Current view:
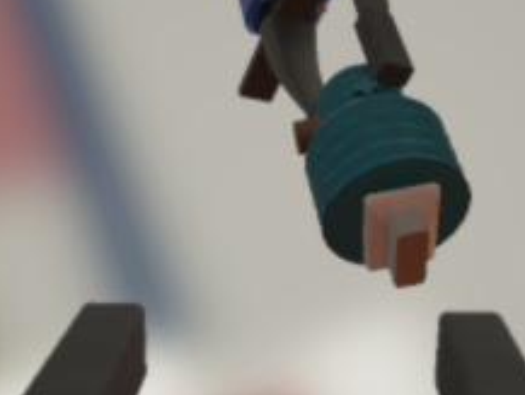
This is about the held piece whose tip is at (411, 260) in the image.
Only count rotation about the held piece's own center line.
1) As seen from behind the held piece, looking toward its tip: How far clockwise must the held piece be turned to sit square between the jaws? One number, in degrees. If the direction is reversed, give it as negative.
-27
